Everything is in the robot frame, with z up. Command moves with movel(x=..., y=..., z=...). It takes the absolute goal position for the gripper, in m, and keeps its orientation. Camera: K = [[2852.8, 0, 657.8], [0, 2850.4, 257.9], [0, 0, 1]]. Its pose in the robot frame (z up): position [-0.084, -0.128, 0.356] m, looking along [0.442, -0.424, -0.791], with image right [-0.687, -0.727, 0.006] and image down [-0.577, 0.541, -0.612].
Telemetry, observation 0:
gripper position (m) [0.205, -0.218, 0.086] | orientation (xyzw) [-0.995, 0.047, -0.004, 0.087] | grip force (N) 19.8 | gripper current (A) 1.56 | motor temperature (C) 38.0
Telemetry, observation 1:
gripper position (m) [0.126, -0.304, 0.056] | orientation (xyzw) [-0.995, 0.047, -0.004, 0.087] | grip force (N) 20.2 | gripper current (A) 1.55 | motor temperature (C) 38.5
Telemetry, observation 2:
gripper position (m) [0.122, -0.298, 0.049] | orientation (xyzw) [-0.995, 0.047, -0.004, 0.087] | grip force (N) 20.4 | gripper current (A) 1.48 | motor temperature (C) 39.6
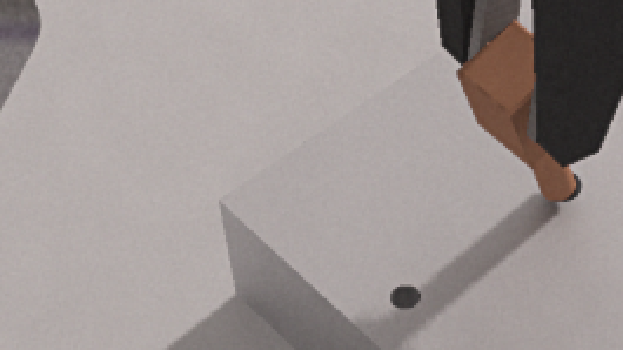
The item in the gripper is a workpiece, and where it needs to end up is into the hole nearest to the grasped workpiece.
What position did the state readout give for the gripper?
[0.122, -0.298, 0.049]
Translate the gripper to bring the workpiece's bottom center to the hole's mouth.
movel(x=0.123, y=-0.299, z=0.047)
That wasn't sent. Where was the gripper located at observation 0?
[0.205, -0.218, 0.086]
